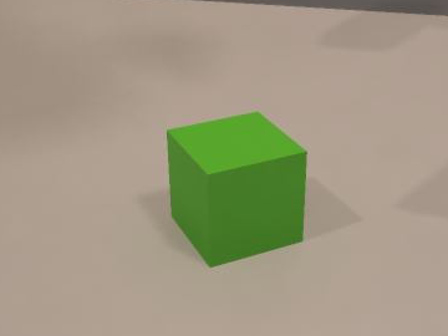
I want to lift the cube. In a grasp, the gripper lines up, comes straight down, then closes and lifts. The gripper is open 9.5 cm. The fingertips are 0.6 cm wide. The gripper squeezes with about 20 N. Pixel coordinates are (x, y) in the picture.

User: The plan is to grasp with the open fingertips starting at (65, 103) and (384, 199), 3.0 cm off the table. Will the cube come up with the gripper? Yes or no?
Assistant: No
